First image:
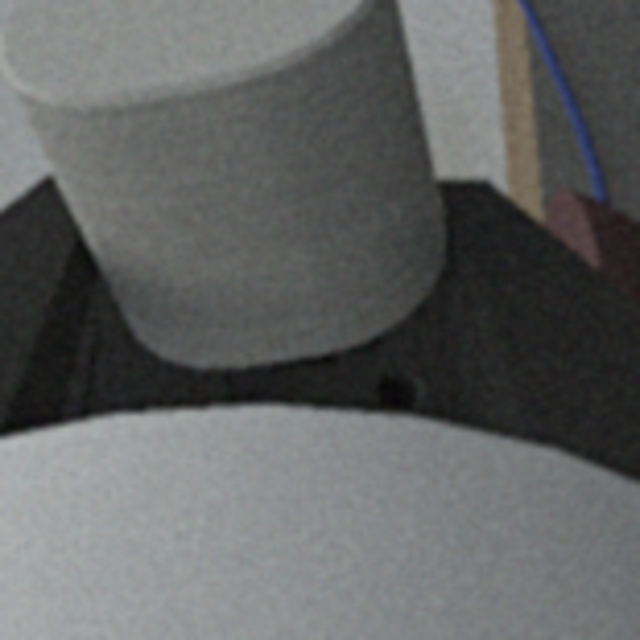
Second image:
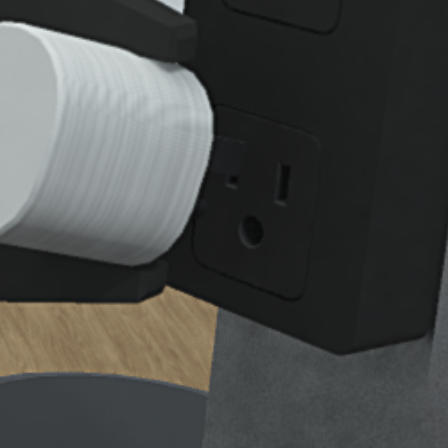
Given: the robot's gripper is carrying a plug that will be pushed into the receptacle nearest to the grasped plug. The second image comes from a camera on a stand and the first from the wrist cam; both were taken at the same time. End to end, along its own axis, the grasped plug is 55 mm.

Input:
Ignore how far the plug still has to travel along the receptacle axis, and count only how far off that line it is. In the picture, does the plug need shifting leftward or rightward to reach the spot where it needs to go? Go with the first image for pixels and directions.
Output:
It needs shifting rightward.
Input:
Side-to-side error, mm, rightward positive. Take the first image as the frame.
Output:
-5 mm
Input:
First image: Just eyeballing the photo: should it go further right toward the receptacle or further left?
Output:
It should go further right.
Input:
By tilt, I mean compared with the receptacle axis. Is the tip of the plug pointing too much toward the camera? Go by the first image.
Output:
No
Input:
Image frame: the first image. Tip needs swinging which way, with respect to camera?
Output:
Toward the camera.
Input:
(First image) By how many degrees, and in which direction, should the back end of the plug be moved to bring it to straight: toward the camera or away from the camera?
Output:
3°, away from the camera
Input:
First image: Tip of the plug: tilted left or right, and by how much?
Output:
Right by 15°
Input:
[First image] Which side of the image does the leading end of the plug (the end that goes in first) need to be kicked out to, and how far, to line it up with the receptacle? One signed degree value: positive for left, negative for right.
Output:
15°
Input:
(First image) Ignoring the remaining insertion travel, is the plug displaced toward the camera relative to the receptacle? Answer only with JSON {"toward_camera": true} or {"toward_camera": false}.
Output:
{"toward_camera": true}
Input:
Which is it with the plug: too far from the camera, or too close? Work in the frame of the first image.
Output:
Too close to the camera, 3 mm.
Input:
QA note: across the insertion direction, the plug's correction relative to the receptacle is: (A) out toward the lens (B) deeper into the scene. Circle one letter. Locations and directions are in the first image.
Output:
B
